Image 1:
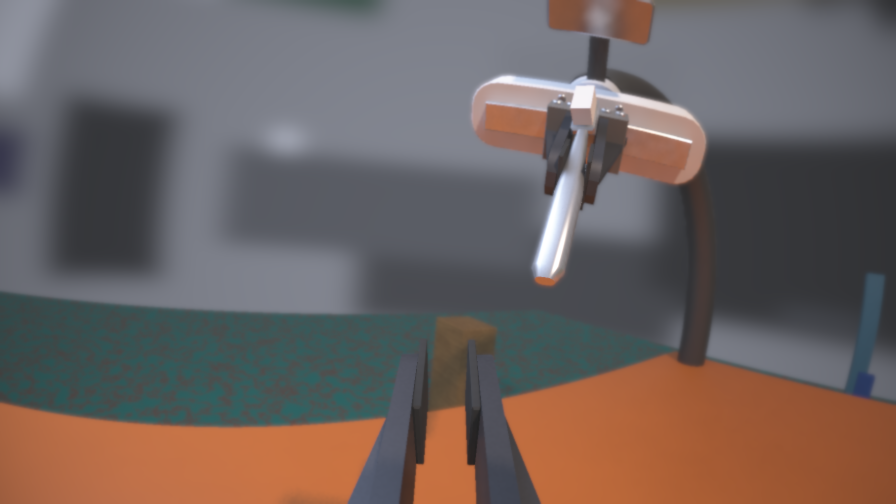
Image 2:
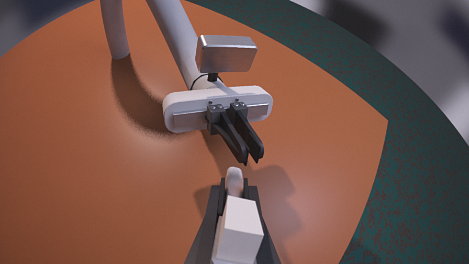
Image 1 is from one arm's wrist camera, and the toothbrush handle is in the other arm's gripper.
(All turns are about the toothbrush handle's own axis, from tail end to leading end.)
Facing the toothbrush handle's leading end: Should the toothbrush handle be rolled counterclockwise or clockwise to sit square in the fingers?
clockwise
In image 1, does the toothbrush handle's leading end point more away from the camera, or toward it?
toward
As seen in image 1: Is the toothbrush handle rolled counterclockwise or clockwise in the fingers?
counterclockwise
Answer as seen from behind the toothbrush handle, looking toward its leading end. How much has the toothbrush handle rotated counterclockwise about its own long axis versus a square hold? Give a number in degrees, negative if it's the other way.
-13
